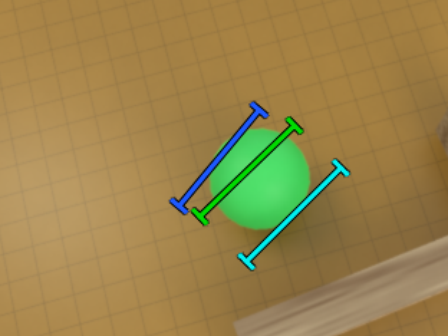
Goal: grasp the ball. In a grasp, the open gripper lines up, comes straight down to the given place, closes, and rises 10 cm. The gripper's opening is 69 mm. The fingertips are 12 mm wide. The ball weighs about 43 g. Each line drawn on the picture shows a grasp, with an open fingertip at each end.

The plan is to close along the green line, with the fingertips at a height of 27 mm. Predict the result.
It's held firmly, and lifts cleanly.
